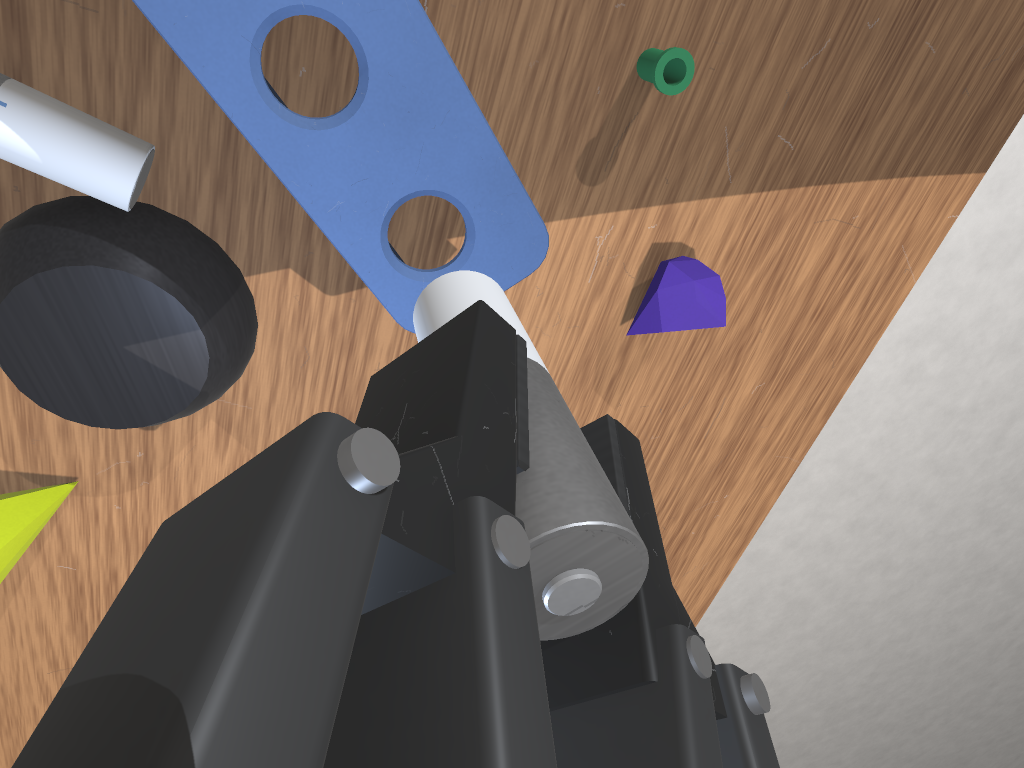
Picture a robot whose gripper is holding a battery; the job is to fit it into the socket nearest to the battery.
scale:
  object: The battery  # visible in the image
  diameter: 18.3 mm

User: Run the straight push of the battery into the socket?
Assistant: Yes. It's lined up and straight, so slide it straight in.
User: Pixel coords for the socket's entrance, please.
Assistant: (428, 237)
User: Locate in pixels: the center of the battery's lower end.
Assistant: (461, 315)
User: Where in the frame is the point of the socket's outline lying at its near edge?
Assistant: (414, 200)
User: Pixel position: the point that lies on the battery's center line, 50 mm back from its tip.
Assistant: (532, 492)
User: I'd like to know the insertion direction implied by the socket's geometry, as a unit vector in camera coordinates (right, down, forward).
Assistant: [-0.24, -0.53, 0.81]
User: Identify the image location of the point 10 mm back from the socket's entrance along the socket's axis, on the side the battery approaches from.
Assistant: (434, 252)
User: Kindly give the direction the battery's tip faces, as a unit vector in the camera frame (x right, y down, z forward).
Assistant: [-0.24, -0.53, 0.81]
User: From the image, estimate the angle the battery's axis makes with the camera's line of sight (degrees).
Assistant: 28°
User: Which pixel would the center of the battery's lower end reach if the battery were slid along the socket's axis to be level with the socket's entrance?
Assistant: (430, 236)
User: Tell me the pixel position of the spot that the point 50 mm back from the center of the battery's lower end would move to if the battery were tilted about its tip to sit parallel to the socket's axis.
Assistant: (532, 492)
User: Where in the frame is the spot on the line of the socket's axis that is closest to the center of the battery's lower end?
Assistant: (459, 316)
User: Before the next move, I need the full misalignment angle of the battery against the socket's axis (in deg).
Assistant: 0°
